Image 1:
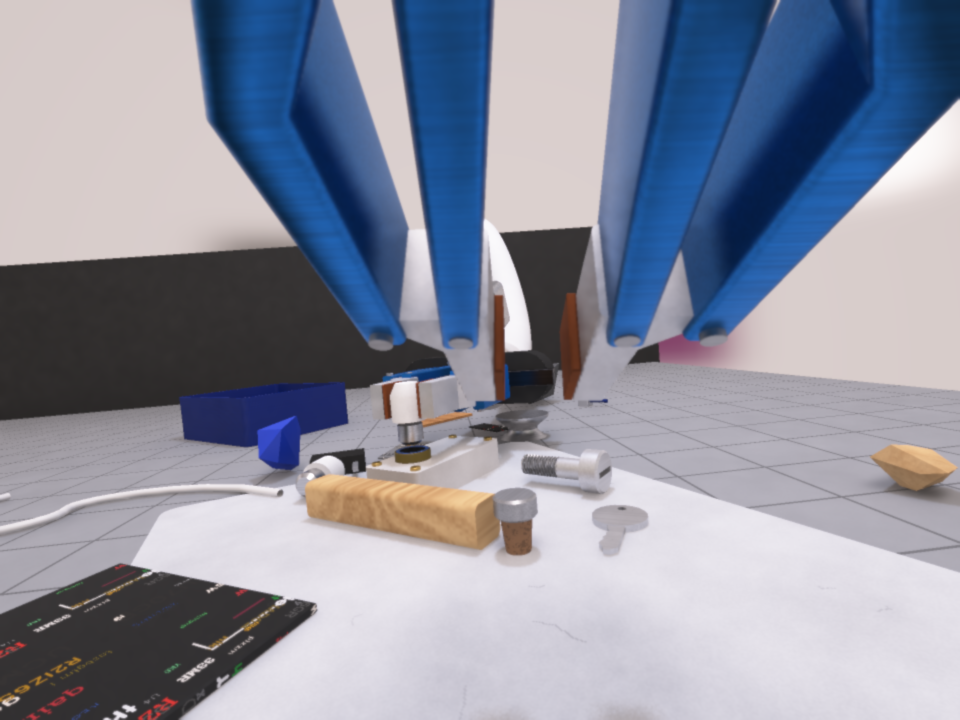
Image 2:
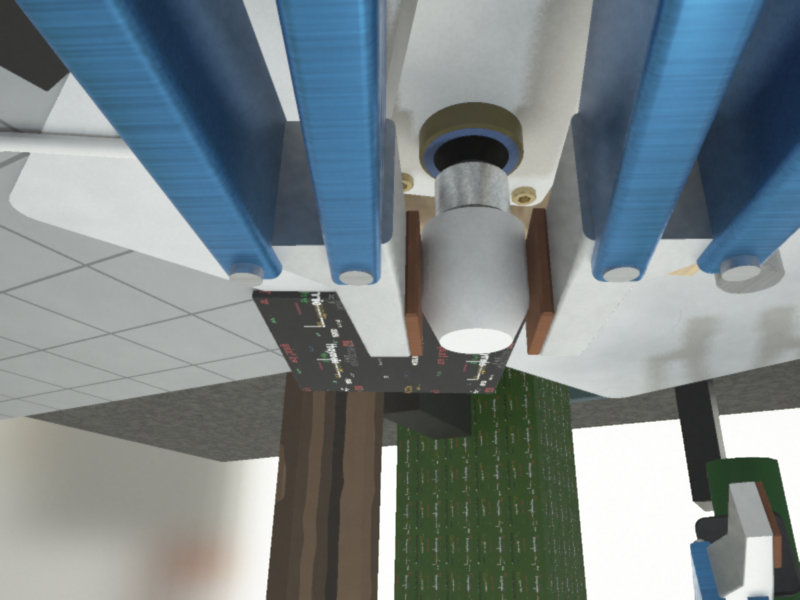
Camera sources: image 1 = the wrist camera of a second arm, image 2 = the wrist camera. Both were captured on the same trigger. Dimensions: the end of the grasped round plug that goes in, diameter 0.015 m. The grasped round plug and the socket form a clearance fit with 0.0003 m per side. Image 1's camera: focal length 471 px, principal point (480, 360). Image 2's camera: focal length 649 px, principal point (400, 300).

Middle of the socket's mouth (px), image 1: (412, 449)
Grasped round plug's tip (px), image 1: (411, 443)
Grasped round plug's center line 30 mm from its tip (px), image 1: (407, 393)
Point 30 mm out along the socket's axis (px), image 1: (407, 399)
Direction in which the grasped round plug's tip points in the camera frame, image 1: [0.08, 1.00, 0.05]
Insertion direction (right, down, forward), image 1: [0.08, 1.00, 0.05]
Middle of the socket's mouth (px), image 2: (471, 158)
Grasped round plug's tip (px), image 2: (470, 174)
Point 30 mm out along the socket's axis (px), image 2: (475, 290)
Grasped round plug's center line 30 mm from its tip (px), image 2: (474, 309)
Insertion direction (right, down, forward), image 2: [0.02, -0.91, 0.40]
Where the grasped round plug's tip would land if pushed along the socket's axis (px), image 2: (470, 159)
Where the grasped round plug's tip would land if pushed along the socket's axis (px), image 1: (412, 449)
